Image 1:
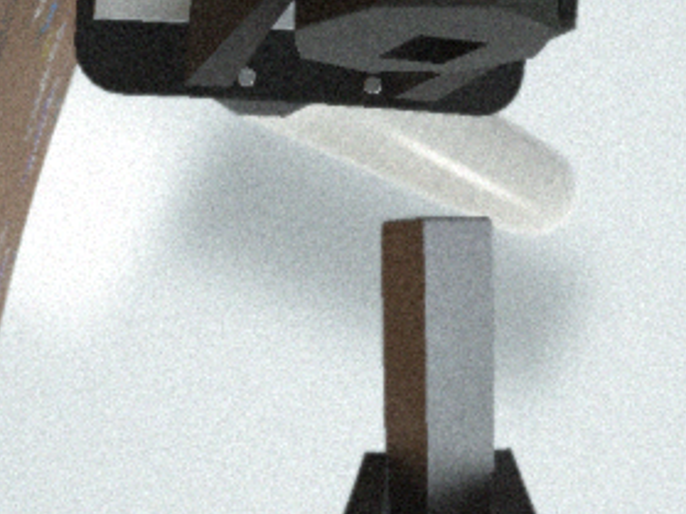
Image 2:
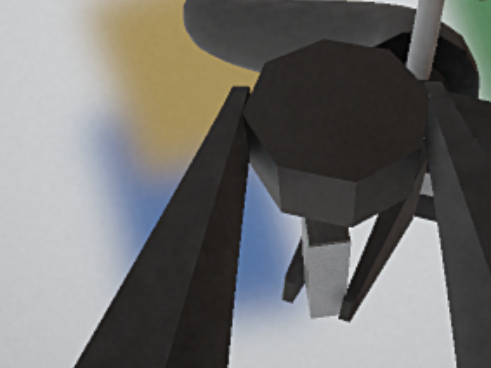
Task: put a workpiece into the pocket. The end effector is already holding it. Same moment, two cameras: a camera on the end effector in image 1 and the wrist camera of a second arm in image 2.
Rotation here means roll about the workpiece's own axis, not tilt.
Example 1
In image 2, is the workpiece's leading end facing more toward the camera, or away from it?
toward
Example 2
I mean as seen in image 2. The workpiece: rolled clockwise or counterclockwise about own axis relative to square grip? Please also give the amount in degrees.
counterclockwise, 28.8°
